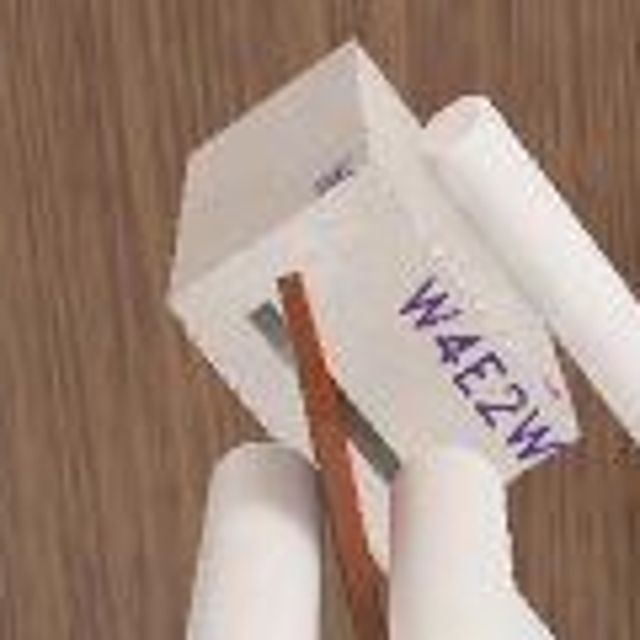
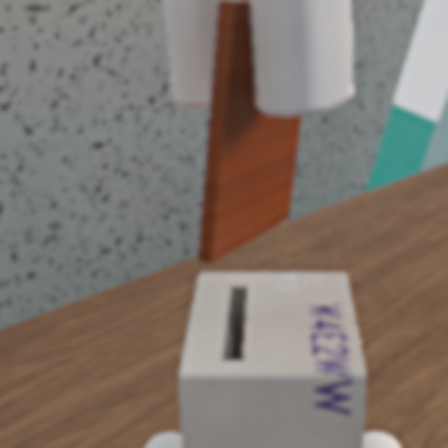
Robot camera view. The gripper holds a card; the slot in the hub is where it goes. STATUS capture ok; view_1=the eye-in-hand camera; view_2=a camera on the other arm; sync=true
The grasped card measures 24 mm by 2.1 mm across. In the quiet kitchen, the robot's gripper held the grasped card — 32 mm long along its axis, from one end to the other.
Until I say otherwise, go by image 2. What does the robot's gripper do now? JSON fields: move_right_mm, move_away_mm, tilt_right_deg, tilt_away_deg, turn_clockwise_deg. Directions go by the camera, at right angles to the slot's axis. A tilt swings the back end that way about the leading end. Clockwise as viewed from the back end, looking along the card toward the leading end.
{"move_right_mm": -1.7, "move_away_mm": -5.6, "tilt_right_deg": -6, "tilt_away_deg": 0, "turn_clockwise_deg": -26}

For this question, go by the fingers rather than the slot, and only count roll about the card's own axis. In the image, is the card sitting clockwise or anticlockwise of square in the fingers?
anticlockwise

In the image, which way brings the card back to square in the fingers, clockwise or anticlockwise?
clockwise
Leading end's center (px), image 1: (314, 399)
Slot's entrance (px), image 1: (336, 403)
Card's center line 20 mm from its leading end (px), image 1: (340, 502)
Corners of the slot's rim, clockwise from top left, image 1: (245, 315), (268, 299), (423, 488), (401, 503)
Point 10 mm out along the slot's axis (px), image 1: (339, 455)
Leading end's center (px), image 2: (246, 238)
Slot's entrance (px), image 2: (236, 319)
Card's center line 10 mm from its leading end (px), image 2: (254, 168)
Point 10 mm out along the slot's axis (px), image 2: (234, 251)
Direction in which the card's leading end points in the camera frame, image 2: [-0.11, 0.90, 0.42]
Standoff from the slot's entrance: 9.8 mm
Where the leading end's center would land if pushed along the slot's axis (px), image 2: (247, 303)
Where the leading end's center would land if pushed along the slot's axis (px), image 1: (312, 351)

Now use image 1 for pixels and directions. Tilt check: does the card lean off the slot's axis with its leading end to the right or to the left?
Left

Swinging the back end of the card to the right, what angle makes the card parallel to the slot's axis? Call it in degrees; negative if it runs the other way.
-5

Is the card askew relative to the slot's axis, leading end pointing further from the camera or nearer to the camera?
Further
